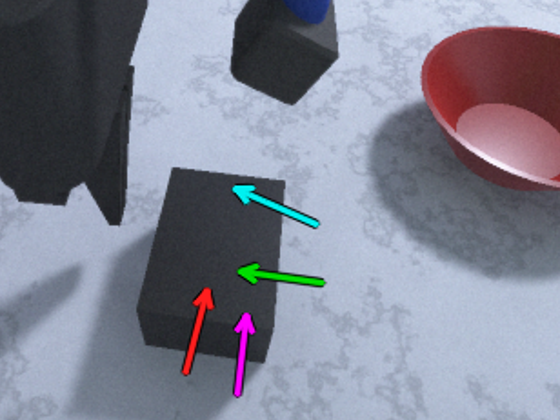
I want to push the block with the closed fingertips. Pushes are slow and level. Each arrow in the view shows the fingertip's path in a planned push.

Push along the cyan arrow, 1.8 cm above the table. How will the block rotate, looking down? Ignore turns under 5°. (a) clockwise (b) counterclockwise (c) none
b
